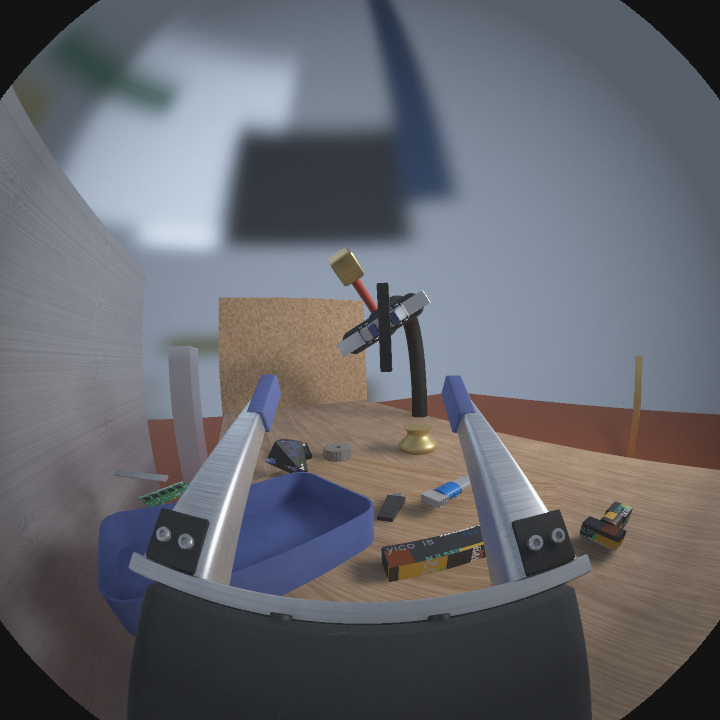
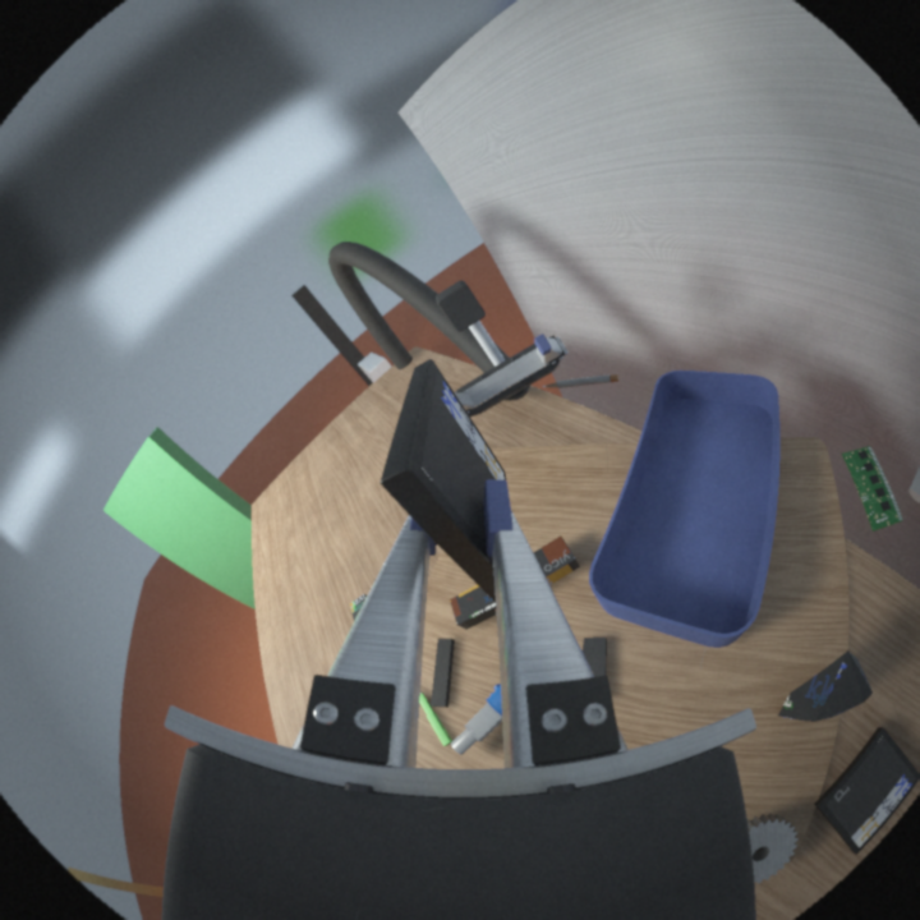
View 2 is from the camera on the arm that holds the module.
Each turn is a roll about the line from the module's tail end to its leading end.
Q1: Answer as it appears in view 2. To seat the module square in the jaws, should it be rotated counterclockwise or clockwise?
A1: Clockwise
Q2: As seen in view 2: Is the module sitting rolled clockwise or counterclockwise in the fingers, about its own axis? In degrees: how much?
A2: Counterclockwise, 30°
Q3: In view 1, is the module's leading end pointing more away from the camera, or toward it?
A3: Toward
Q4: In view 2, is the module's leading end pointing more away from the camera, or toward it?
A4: Away
